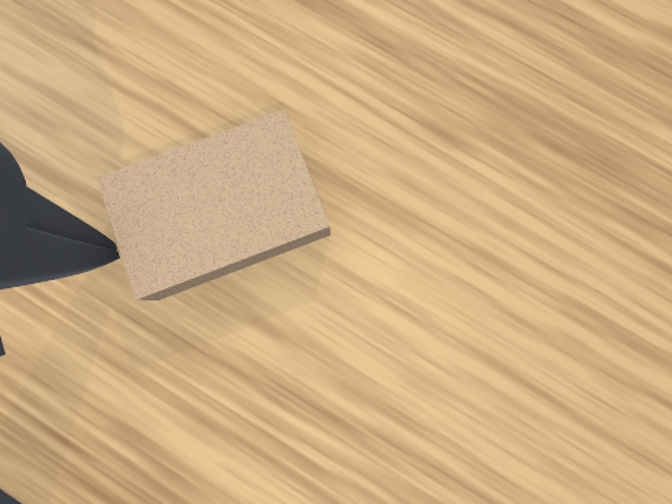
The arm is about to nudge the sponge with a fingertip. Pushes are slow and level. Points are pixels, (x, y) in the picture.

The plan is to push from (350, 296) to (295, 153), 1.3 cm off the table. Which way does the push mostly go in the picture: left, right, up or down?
up

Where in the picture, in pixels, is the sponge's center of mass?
(219, 207)

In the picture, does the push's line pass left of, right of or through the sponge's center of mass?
Right of it

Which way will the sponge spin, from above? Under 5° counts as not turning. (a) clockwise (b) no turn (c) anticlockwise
c
